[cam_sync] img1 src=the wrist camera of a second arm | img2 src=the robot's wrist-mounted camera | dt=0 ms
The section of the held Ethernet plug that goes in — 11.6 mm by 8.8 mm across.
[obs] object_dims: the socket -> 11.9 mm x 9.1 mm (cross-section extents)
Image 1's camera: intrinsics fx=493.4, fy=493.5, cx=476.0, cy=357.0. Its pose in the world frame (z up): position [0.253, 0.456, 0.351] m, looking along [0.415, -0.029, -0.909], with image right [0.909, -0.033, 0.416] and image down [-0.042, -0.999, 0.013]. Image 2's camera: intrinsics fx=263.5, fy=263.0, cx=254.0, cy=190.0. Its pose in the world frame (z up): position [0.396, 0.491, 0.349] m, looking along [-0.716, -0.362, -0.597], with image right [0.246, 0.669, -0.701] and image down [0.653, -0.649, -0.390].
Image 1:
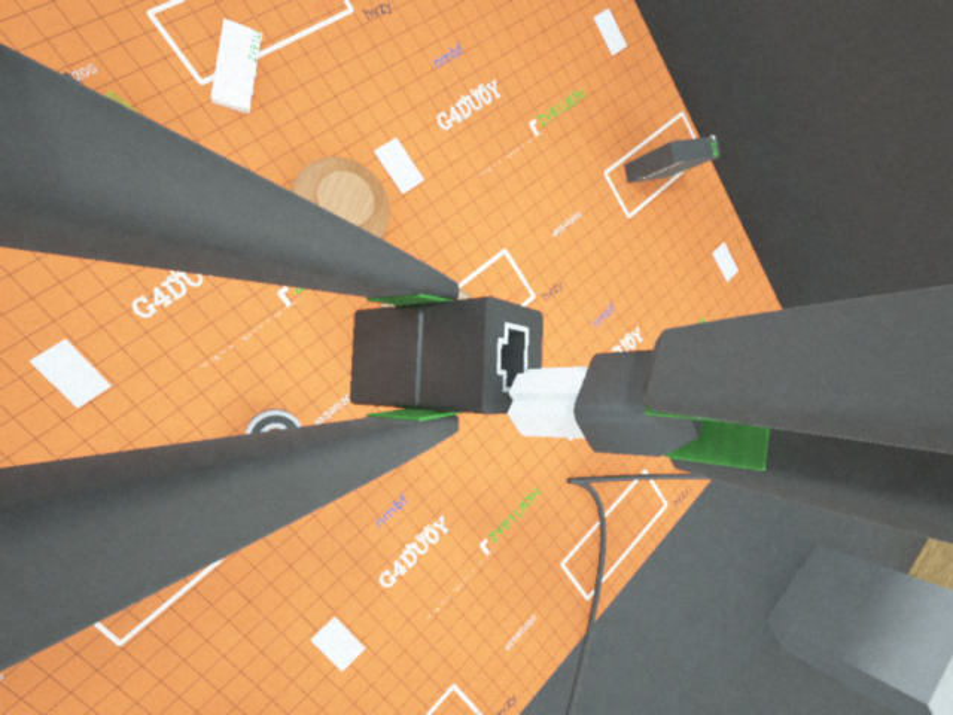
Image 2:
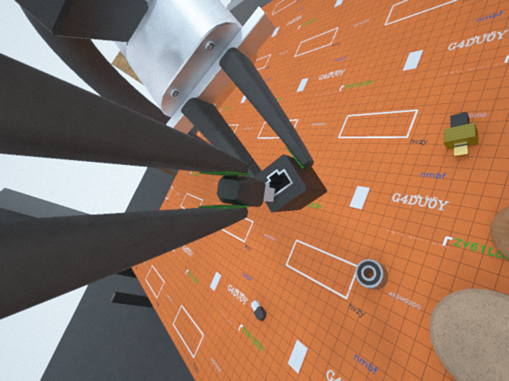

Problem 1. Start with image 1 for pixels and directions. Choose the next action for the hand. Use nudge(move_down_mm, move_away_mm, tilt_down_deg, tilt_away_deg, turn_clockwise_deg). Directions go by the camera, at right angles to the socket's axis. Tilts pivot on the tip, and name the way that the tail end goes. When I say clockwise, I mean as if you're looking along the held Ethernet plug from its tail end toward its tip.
nudge(-8.7, -0.3, 3, 1, -40)
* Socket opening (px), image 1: [515, 358]
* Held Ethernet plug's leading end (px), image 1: [524, 401]
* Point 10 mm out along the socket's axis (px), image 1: [560, 358]
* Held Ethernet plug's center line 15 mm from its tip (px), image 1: [594, 401]
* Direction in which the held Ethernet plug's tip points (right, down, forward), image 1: [-0.79, 0.05, 0.61]
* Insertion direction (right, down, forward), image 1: [-0.80, 0.01, 0.60]
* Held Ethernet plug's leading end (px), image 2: [263, 193]
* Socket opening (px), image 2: [278, 183]
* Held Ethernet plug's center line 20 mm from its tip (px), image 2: [243, 191]
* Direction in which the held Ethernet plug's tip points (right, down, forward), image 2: [0.47, 0.07, 0.88]
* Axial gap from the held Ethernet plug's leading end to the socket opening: 2.0 mm
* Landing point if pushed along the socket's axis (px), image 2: [265, 193]
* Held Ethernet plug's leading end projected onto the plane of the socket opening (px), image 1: [515, 401]
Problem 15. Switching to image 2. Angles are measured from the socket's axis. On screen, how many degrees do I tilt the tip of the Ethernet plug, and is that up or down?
2°, up
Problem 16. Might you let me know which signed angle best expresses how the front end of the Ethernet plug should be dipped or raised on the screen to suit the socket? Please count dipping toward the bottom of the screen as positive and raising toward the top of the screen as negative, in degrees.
-2°
